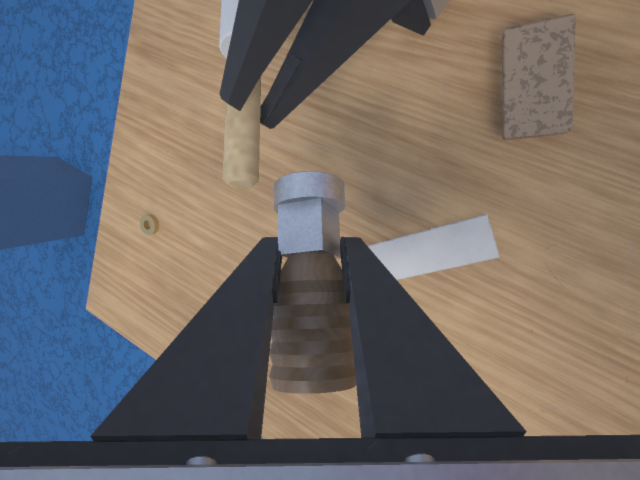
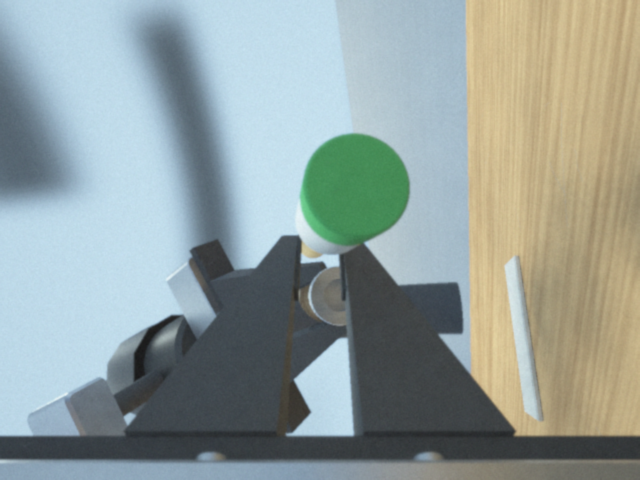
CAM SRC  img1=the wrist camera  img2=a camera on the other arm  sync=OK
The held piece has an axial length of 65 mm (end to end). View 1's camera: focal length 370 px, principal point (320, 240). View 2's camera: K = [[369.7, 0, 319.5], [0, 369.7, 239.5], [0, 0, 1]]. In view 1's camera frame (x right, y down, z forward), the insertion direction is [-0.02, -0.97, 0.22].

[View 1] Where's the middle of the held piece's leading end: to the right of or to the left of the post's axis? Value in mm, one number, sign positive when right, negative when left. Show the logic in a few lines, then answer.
Leading end at (309, 185), post at (240, 184)
Gap along the axis ≈ 0.3 mm
Pushed straight on, it lands at (309, 184)
Its miss has a component of 68.4 px right
Scale that way ≈ 2.94 px/mm
Offset = 68.4 / 2.94 = 23.3 mm
Answer: +23.3
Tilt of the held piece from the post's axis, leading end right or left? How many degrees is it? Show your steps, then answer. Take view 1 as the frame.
Leading end at (309, 185)
50 mm back along its center line: (313, 335)
If it were straight, that would be at (310, 335)
The difference has a component of 2.7 px right
At about 3.18 px/mm, that's 2.7 / 3.18 = 0.8 mm
Its back end leans asin(0.8 / 50) = 1° that way, so its leading end points left
Answer: 1° left
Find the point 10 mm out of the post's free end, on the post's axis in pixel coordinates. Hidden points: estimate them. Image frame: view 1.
(239, 212)
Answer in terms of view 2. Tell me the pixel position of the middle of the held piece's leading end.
(339, 295)
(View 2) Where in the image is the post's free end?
(312, 244)
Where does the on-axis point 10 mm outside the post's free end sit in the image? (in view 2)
(310, 246)
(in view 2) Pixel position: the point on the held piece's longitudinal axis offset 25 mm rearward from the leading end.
(331, 295)
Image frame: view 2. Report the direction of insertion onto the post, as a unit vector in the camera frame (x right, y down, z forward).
[0.11, -0.13, -0.99]
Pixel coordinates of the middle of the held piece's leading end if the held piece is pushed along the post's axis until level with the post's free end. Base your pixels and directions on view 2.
(339, 295)
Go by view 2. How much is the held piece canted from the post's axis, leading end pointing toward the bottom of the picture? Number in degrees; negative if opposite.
-1
